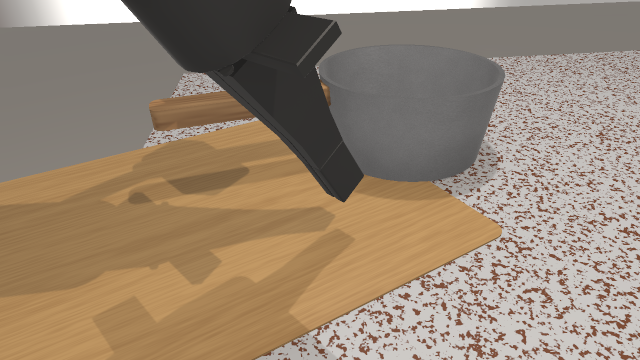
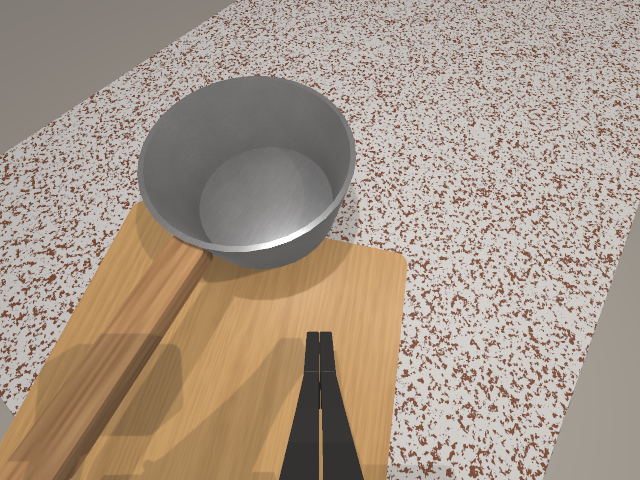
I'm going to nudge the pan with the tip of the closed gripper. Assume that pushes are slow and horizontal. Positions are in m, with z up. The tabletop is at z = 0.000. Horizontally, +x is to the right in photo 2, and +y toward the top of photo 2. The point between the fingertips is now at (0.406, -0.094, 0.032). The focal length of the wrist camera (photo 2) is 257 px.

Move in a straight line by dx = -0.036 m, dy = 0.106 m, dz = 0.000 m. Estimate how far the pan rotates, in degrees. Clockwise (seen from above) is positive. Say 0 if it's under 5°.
-8
